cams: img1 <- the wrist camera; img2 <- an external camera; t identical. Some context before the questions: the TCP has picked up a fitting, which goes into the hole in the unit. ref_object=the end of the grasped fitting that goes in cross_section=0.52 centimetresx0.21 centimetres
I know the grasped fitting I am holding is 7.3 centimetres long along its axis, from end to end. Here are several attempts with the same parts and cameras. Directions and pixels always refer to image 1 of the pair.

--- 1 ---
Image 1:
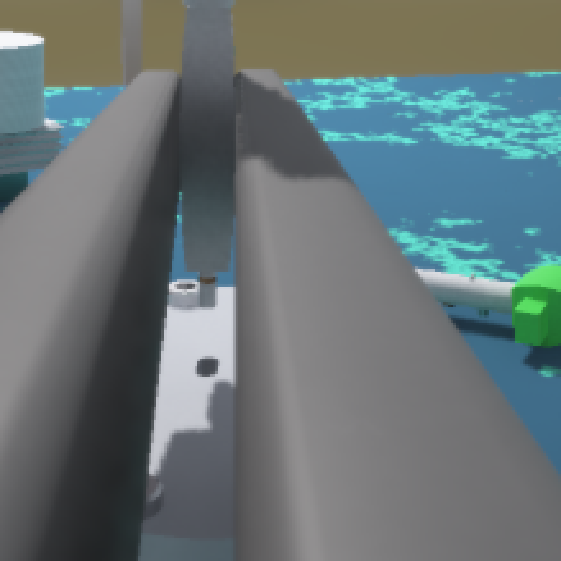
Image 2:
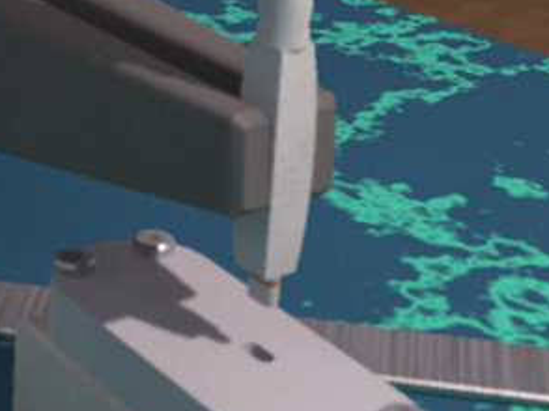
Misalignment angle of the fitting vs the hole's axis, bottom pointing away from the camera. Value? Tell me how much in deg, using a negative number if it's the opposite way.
1

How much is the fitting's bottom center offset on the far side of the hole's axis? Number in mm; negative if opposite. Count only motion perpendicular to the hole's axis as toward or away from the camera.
0.0

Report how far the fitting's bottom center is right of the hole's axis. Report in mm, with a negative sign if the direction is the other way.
0.2

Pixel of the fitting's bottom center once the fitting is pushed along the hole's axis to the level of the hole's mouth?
[208, 366]

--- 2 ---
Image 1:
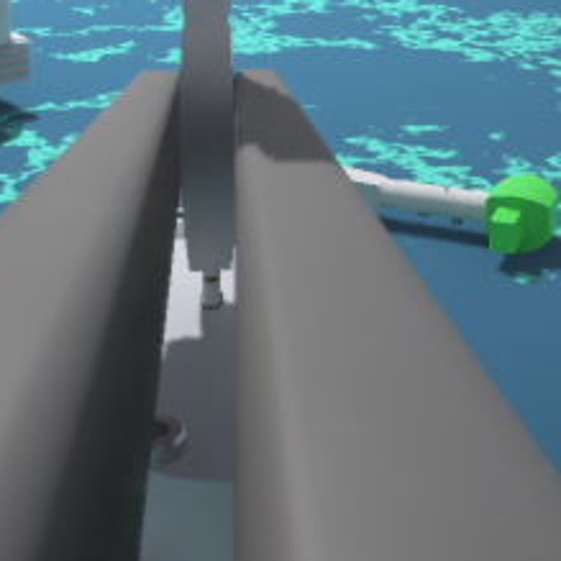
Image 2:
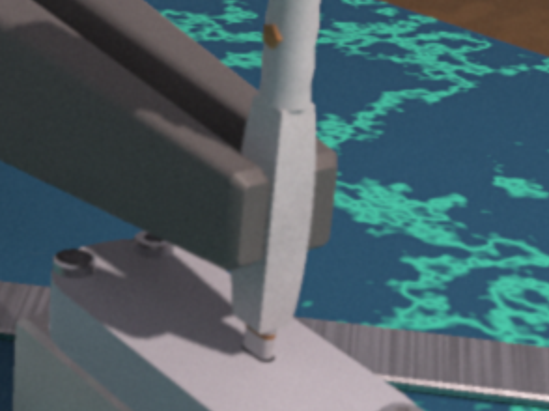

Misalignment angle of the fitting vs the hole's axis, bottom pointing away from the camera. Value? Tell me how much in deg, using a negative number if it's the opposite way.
0

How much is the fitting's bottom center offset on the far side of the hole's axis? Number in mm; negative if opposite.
0.0

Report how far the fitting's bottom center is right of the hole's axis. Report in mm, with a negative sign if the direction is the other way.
0.0

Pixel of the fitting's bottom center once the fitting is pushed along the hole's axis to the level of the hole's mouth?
[211, 299]

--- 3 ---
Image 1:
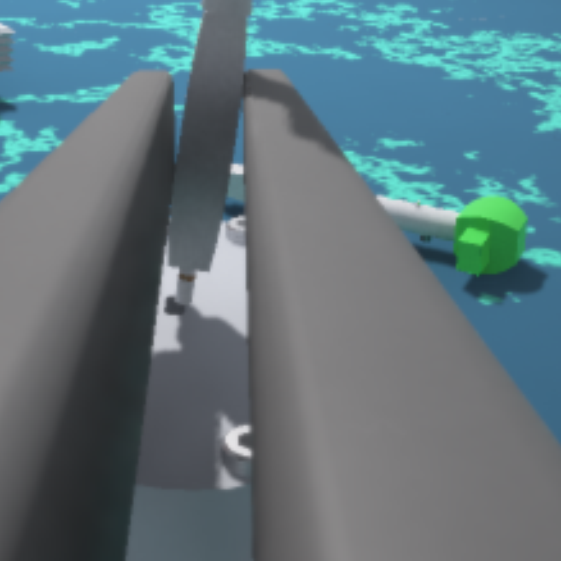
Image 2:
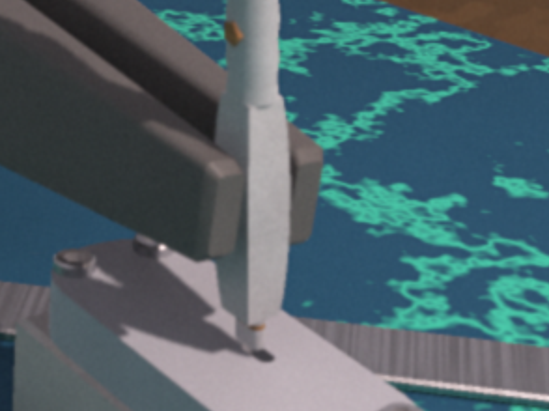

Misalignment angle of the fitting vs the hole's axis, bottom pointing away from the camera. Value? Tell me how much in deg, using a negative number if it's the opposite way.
0

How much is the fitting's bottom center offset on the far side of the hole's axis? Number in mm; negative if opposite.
-0.8

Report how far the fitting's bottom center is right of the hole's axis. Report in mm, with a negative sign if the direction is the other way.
1.0

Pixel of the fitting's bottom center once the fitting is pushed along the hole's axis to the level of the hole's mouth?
[183, 308]
